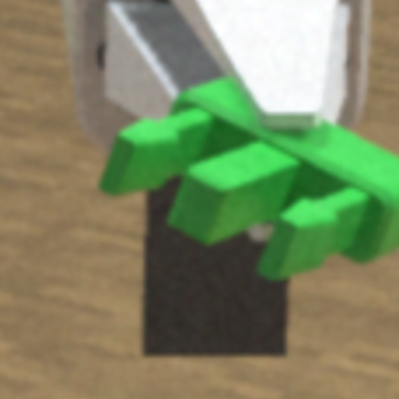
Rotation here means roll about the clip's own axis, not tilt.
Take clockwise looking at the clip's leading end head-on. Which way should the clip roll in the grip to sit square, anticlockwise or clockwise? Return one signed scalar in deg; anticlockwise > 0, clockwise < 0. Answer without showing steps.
16
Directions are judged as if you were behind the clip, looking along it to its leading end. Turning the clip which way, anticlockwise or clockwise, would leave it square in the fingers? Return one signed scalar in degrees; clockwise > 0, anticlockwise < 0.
16
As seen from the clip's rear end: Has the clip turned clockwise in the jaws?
No
